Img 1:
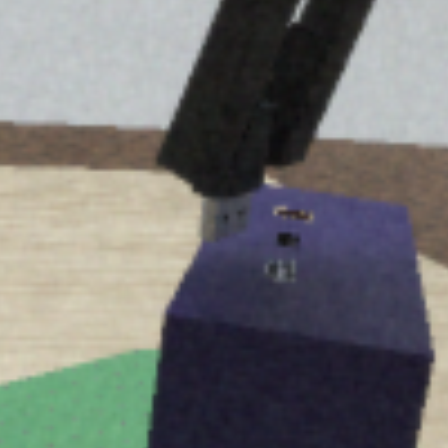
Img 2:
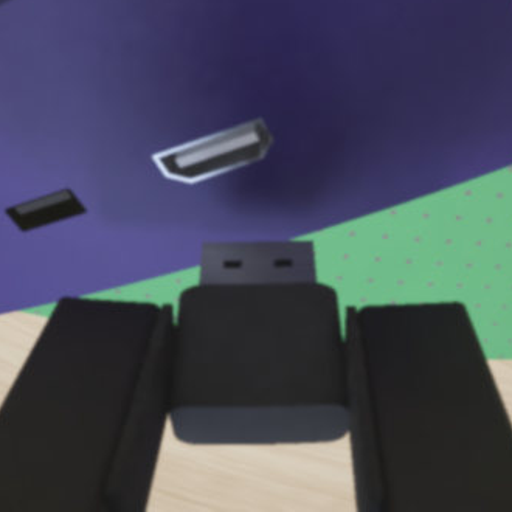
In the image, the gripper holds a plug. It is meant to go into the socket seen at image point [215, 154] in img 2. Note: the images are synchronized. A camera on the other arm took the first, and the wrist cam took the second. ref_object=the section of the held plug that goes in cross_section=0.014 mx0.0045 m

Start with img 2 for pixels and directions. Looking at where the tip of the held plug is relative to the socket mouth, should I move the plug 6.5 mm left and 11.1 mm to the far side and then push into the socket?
No. That move goes the wrong way. Tilt the plug's rear end 2° left and 3° to the far side, pivoting on its tip. Twist it 24° counterclockwise, as seen from its rear end. Move the plug 6.5 mm left and 11.1 mm to the near side. Then push it straight in.

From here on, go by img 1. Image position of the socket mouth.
[280, 270]

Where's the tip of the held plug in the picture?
[220, 233]

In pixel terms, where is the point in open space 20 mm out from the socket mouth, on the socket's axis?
[295, 171]

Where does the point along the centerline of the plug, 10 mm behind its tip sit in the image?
[227, 184]

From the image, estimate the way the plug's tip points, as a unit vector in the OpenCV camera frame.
[-0.11, 0.93, 0.36]

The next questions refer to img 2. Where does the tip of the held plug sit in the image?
[258, 252]

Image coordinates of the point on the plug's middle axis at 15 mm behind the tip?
[258, 343]

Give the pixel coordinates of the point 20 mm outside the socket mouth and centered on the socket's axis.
[198, 274]

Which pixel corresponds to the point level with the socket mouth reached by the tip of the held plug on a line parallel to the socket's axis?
[260, 223]

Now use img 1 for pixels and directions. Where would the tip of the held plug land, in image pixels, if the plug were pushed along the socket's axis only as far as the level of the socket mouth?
[216, 260]

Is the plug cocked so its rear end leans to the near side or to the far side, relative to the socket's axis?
Near side
